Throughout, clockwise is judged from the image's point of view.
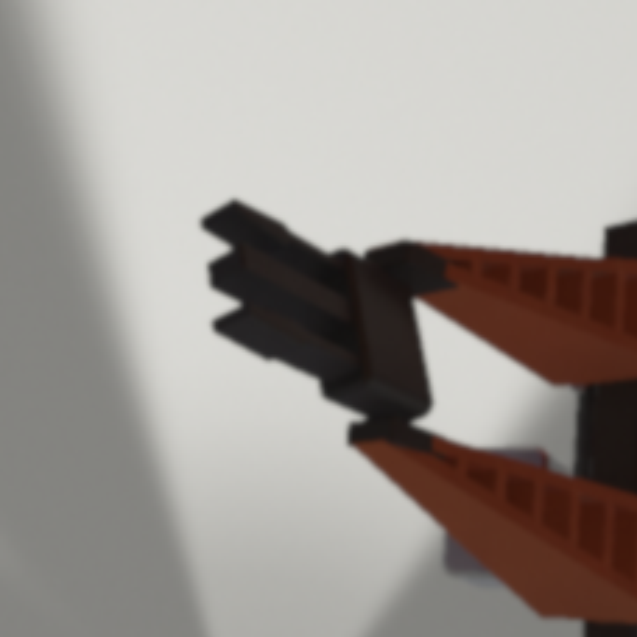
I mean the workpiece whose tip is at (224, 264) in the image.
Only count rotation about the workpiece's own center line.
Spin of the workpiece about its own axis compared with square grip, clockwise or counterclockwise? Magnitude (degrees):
counterclockwise, 16°

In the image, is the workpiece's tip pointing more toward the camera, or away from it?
toward
